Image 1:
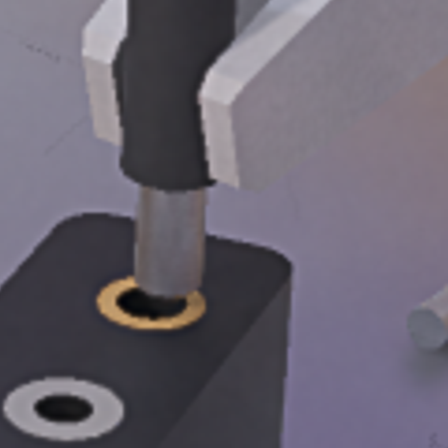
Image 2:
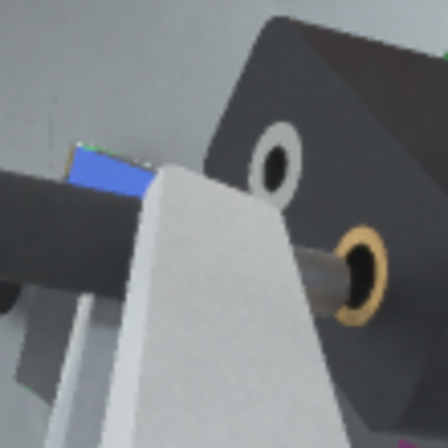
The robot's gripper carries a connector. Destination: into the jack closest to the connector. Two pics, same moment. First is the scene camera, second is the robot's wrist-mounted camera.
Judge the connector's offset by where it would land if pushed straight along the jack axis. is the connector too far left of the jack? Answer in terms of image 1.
no
